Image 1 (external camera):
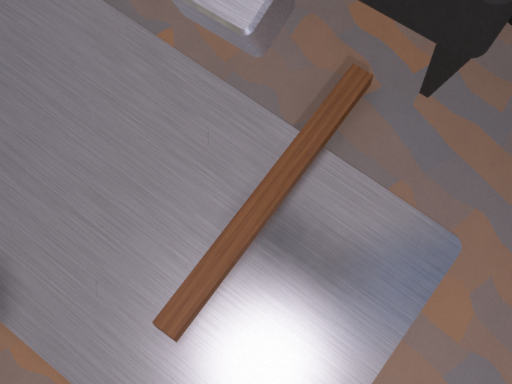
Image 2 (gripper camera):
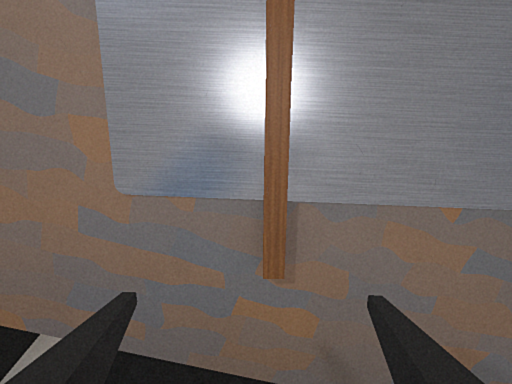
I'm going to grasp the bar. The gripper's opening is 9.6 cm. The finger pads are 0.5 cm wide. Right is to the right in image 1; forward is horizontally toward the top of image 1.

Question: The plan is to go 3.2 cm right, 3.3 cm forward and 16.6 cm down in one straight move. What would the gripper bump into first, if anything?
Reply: The table
